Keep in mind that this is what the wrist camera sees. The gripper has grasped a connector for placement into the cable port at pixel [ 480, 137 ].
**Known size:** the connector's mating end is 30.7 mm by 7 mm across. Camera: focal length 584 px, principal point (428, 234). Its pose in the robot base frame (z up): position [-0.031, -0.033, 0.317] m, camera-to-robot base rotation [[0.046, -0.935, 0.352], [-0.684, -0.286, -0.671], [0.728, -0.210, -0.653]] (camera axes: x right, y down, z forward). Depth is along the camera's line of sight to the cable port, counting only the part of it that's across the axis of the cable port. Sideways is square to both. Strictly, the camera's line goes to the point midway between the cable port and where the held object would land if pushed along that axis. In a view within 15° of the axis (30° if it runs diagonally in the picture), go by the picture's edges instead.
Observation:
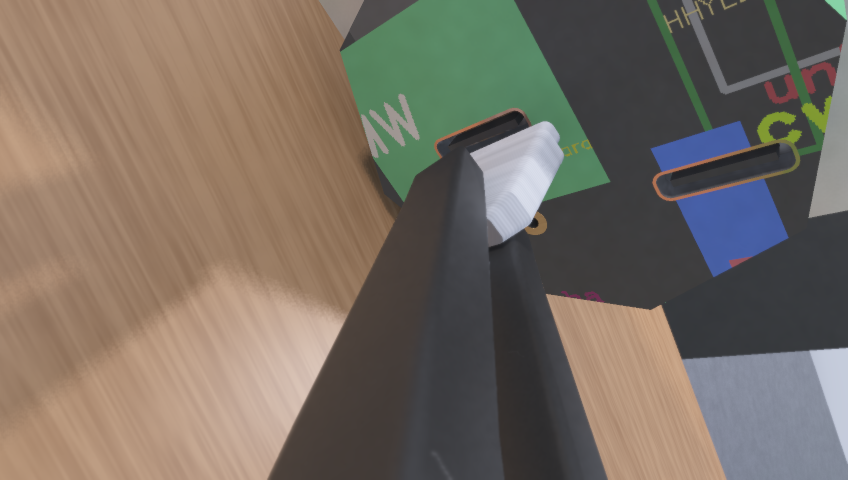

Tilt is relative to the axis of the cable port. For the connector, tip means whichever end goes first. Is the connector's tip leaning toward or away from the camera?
It's leaning toward the camera.
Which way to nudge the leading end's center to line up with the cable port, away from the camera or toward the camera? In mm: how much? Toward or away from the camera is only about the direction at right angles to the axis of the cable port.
Away, 7.8 mm
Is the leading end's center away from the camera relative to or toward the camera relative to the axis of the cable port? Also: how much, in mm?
Toward, 7.8 mm
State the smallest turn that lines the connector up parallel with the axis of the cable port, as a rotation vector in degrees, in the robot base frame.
[1, 2, -2]
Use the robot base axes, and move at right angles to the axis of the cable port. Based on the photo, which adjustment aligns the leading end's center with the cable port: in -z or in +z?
-z
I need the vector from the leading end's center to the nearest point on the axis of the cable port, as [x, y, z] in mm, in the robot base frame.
[2.1, 3.0, -10.8]
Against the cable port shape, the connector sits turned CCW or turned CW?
CCW
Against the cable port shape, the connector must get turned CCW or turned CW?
CW
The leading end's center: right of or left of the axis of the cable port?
Right
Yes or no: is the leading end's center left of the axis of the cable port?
No
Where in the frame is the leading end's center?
(508, 149)
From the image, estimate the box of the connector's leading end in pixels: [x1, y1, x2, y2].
[463, 121, 559, 173]
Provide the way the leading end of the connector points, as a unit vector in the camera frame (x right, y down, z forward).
[0.43, -0.64, 0.63]
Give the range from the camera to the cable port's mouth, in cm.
17.1 cm
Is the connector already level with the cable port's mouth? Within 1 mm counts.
No
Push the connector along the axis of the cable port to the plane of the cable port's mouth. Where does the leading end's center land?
(517, 136)
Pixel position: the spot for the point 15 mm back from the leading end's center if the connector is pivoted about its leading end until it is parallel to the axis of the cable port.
(488, 179)
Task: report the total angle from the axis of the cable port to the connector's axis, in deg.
3°
